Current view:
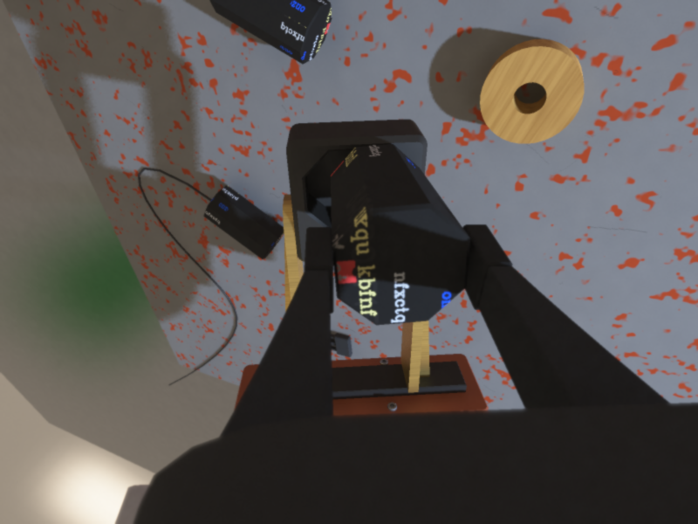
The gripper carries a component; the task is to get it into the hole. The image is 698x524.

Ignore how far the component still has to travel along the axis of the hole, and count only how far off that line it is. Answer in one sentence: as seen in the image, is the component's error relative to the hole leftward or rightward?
Its error is rightward.
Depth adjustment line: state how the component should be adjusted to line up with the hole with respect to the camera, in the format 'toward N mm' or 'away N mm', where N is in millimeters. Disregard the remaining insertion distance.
away 0.7 mm
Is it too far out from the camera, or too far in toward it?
Too far in toward the camera, 0.7 mm.
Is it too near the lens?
Yes
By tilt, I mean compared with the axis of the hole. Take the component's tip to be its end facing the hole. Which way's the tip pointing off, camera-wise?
Away from the camera.
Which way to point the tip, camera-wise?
Toward the camera.
